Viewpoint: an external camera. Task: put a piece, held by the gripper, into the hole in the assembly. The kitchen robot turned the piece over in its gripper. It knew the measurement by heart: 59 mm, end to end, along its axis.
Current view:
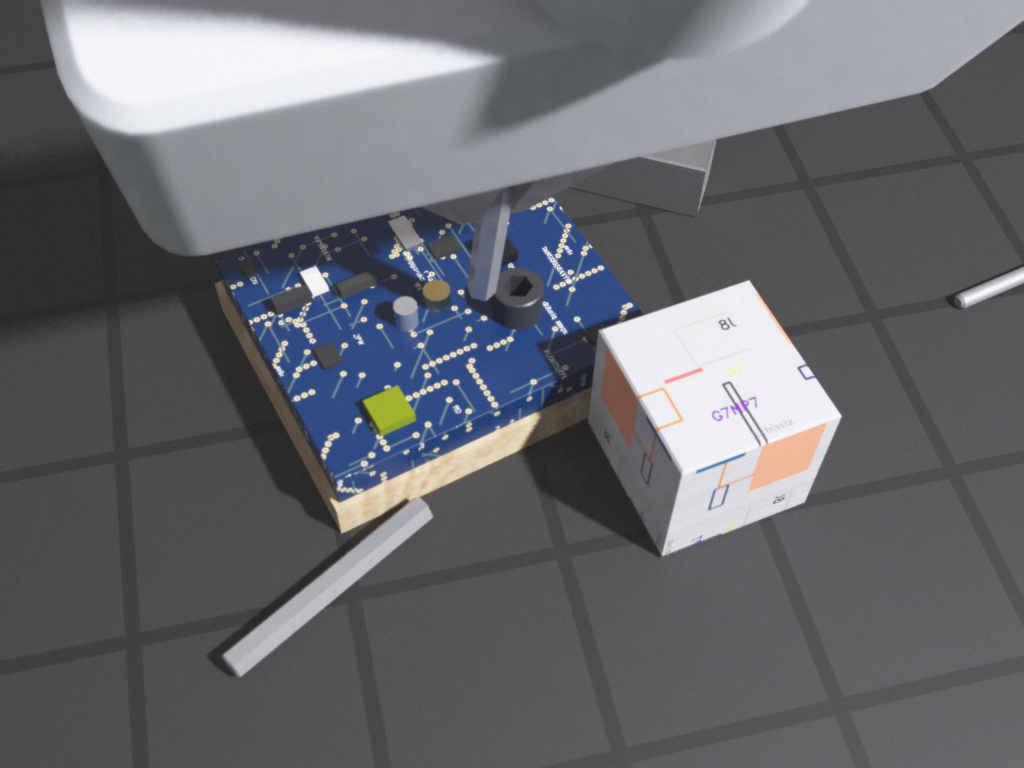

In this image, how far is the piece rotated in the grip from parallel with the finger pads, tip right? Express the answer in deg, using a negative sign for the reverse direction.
-3
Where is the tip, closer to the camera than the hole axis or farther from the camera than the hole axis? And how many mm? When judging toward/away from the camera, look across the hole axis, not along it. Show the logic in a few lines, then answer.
Tip at [481, 289], hole at [518, 285]
Gap along the axis ≈ 4.6 mm
Pushed straight in, it lands at [481, 301]
Its miss has a component of 15.6 px closer to the camera
Scale that way ≈ 3.15 px/mm
Offset = 15.6 / 3.15 = 5.0 mm
So: Closer, 5.0 mm
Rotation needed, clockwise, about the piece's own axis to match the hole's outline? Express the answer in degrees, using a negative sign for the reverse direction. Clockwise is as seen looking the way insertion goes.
-11
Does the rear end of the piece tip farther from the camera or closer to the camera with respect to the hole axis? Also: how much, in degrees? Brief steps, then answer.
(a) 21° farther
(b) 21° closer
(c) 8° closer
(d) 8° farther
If it were straight, the piece would be seen about 39° from end-on
It's seen about 31° from end-on
Its rear end leans 39 - 31 = 8° closer to the camera, so its tip points farther from the camera
So: c
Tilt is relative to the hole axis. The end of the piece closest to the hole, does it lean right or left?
It leans left.
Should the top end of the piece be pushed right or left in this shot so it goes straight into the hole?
Left.
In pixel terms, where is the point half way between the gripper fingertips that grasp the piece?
[490, 208]
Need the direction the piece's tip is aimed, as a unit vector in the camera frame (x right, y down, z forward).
[-0.10, 0.45, 0.89]
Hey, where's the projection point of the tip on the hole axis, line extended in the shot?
[518, 274]
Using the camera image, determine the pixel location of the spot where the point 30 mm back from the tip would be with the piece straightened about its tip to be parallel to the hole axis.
[480, 205]
